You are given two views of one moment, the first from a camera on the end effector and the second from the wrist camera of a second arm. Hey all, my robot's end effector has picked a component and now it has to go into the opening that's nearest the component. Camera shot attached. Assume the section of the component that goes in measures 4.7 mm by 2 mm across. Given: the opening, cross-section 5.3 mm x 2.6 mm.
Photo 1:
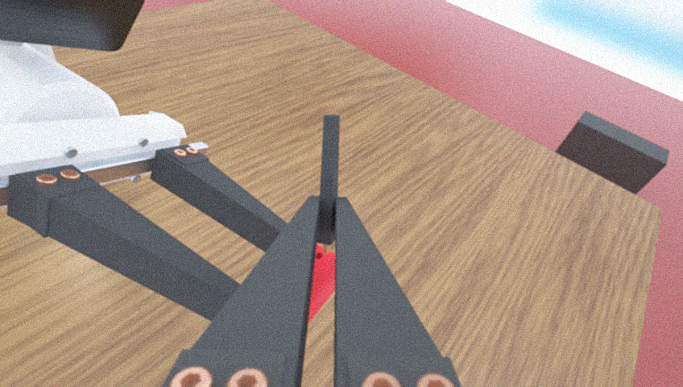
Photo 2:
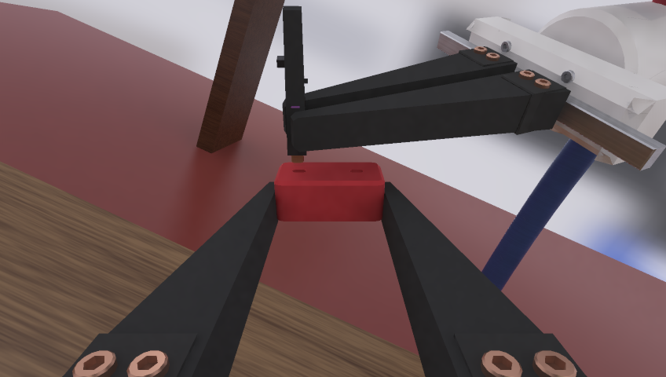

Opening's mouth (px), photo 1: (318, 255)
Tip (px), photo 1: (326, 251)
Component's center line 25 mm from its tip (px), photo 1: (328, 192)
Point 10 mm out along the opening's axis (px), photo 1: (326, 235)
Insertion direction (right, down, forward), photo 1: [-0.31, 0.88, 0.37]
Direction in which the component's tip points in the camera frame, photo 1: [-0.05, 0.95, 0.32]
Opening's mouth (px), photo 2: (299, 170)
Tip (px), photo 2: (297, 161)
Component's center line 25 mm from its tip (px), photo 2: (295, 101)
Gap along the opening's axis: 3 mm
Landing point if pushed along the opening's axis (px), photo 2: (297, 168)
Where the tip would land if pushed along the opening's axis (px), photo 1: (324, 257)
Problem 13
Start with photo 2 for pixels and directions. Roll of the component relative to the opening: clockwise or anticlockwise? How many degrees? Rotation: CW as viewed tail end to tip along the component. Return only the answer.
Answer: 3.3° anticlockwise
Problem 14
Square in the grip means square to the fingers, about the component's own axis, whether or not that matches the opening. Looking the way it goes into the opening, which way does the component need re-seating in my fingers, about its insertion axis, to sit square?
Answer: Counterclockwise
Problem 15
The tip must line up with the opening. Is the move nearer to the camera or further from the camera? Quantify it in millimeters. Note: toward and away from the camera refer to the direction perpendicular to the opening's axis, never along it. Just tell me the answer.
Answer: 2 mm nearer
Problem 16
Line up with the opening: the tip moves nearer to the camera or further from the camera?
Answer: Nearer
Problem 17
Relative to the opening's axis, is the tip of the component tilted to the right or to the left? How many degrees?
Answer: 0.5° left
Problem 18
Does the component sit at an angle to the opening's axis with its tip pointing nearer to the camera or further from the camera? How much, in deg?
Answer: 15.8° further
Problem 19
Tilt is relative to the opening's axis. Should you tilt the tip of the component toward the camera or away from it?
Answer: toward
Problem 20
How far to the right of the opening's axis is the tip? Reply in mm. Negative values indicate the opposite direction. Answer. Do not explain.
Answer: 0
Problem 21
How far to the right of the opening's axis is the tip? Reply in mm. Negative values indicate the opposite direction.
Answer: 0
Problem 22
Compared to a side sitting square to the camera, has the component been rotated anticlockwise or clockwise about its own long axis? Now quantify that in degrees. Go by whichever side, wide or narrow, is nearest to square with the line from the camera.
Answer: Can't tell exactly from this view: somewhere between 18.0° clockwise and 20.0° anticlockwise. A closer look or another angle would help.
